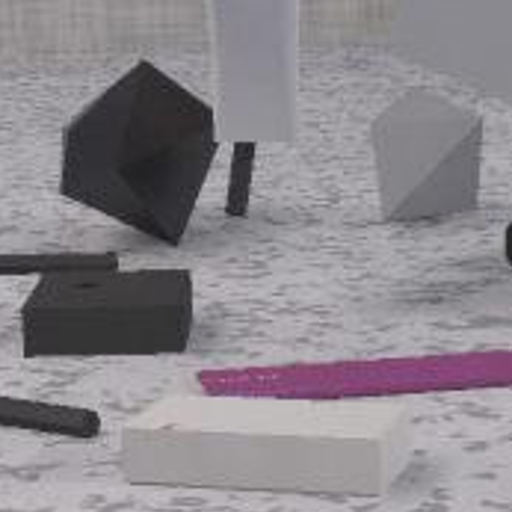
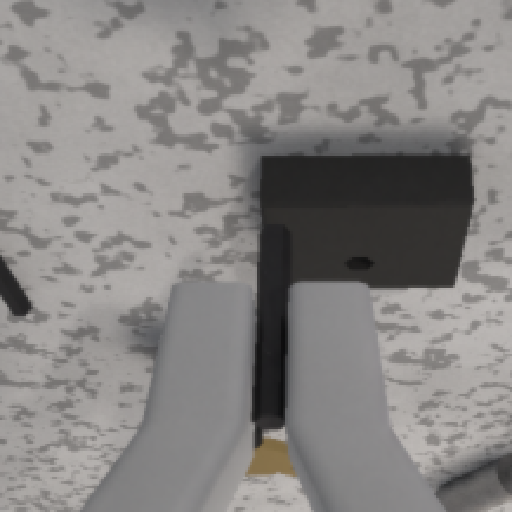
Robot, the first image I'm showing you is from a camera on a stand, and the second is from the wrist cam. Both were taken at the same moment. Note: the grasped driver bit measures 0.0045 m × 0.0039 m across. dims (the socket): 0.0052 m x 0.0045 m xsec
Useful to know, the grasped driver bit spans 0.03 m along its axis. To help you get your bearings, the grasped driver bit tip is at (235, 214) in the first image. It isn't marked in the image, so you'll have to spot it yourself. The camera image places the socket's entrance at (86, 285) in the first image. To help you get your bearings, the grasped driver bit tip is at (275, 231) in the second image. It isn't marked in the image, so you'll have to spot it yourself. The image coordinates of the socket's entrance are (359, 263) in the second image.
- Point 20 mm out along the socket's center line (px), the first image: (79, 173)
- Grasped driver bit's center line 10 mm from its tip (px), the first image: (242, 161)
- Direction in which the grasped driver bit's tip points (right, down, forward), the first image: [-0.15, 0.94, 0.30]
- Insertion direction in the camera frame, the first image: [0.02, 0.96, 0.29]
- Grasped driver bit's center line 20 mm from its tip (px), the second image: (272, 352)
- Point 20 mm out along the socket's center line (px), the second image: (361, 372)
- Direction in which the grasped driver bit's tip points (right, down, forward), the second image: [-0.02, -0.77, 0.63]
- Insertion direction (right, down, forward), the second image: [0.00, -0.87, 0.50]
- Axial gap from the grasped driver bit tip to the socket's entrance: 10.3 mm
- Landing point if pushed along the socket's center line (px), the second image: (277, 171)
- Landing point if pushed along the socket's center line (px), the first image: (237, 270)
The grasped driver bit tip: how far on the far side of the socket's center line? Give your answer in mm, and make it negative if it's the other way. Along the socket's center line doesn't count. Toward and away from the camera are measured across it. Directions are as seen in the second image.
-26.7
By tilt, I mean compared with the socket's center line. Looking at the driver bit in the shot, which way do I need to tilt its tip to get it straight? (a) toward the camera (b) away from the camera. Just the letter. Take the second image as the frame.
a
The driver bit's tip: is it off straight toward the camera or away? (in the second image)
Away, by 10°.
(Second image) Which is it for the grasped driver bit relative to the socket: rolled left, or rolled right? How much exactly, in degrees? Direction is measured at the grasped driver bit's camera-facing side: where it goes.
Unclear from this view: probably between 20° left and 8° right. A closer look or another angle would help.
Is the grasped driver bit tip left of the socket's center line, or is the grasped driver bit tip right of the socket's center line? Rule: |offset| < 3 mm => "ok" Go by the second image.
Left
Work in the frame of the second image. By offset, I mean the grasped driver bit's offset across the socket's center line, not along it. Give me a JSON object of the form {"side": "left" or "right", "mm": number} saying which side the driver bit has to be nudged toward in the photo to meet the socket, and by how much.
{"side": "right", "mm": 12.9}
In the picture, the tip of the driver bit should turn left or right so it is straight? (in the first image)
right
